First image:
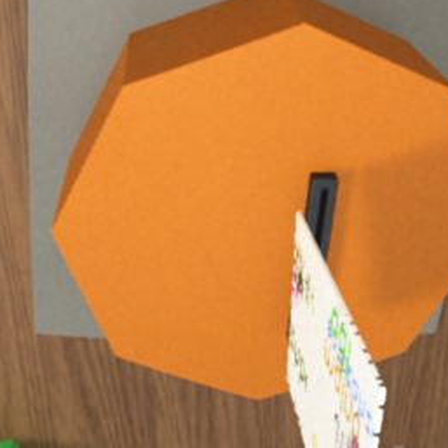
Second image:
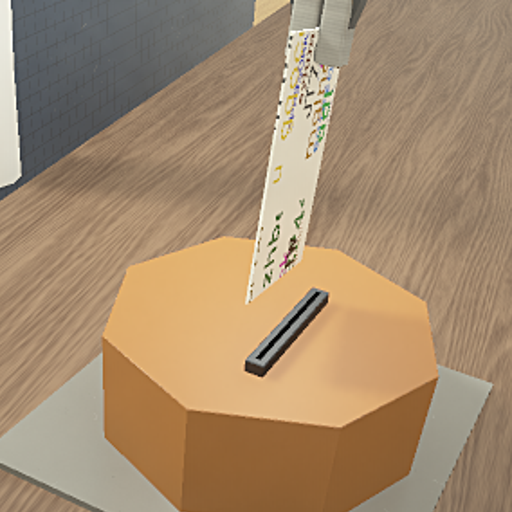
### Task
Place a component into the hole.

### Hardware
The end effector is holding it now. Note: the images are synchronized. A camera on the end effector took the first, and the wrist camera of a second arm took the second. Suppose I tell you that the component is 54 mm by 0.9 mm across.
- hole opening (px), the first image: (313,268)
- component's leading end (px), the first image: (293,299)
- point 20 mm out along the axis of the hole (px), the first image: (326,308)
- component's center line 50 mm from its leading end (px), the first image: (328,399)
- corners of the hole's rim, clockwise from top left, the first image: (321,189), (328,189), (305,338), (298,338)
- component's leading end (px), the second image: (275,280)
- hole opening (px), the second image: (290,323)
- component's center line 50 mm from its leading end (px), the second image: (300,143)
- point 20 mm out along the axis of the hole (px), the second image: (297,277)
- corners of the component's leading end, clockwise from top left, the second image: (246,302), (297,261), (300,262), (249,303)
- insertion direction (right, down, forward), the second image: [-0.08, 0.76, 0.64]
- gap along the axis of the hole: 16 mm
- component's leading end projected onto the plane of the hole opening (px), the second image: (270,316)
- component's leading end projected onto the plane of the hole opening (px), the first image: (285,268)
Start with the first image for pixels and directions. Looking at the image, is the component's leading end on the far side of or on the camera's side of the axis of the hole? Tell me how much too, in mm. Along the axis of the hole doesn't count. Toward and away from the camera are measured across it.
camera's side, 3 mm
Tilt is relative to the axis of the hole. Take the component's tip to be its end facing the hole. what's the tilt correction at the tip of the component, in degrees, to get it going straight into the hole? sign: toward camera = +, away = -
+8.6°
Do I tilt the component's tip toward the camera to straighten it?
Yes.
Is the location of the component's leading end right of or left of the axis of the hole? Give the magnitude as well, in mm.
left, 8 mm
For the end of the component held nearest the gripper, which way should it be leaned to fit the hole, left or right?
left
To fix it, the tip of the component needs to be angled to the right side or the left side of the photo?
It needs to be angled to the right side.
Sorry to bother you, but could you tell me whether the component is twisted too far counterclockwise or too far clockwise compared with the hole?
Counterclockwise
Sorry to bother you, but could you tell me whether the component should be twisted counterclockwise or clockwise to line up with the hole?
Clockwise
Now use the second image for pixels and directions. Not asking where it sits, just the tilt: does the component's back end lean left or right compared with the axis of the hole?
right
